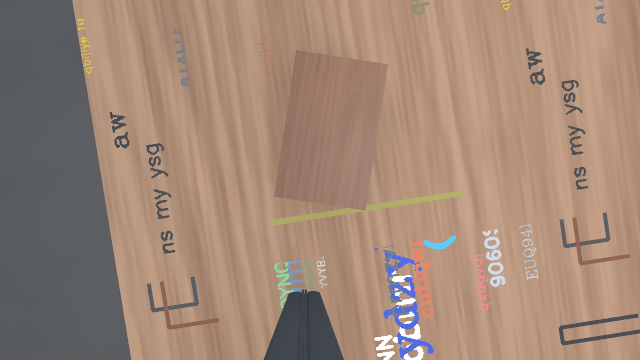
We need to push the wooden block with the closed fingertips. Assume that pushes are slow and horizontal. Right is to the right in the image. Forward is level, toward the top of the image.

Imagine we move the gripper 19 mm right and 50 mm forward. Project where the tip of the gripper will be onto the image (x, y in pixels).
(356, 166)

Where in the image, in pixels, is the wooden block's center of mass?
(329, 134)

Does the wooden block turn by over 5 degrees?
Yes.
